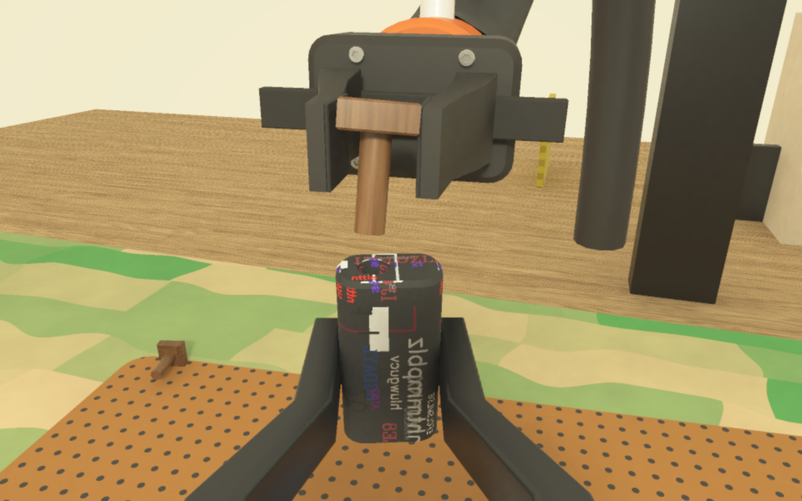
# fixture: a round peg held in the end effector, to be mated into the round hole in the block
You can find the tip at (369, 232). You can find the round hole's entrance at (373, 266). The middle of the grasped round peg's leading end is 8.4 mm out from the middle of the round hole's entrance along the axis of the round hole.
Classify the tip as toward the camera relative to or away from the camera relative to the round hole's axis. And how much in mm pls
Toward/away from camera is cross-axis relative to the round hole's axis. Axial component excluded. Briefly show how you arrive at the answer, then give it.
Tip at (369, 232), round hole at (373, 266)
Gap along the axis ≈ 8.4 mm
Pushed straight in, it lands at (370, 263)
Its miss has a component of 3.4 px away from the camera
Scale that way ≈ 1.93 px/mm
Offset = 3.4 / 1.93 = 1.8 mm
Final answer: away, 1.8 mm
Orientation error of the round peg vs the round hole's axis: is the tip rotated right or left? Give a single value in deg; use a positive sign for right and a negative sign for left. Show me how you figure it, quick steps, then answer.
Tip at (369, 232)
30 mm back along its center line: (378, 104)
If it were straight, that would be at (366, 107)
The difference has a component of 12.4 px right
At about 4.47 px/mm, that's 12.4 / 4.47 = 2.8 mm
Its back end leans asin(2.8 / 30) = 5° that way, so its tip points left
Final answer: -5
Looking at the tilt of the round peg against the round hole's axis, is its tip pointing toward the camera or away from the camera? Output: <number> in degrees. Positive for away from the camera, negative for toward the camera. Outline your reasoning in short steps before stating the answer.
If it were straight, the round peg would be seen about 65° from end-on
It's seen about 80° from end-on
Its back end leans 80 - 65 = 15° away from the camera, so its tip points toward the camera
Final answer: -15
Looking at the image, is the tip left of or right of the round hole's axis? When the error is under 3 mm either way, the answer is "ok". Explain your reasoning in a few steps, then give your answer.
Tip at (369, 232), round hole at (373, 266)
Gap along the axis ≈ 8.4 mm
Pushed straight in, it lands at (370, 263)
Its miss has a component of 3.3 px left
Scale that way ≈ 4.06 px/mm
Offset = 3.3 / 4.06 = 0.8 mm
Final answer: ok
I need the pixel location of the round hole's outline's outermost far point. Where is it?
(373, 258)
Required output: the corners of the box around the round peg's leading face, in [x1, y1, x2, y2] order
[354, 229, 384, 235]
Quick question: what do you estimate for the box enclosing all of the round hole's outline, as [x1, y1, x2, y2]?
[356, 258, 390, 274]
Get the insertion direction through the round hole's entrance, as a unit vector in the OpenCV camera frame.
[-0.01, 0.89, 0.45]
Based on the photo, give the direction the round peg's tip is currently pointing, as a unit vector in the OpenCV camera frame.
[-0.08, 0.97, 0.21]
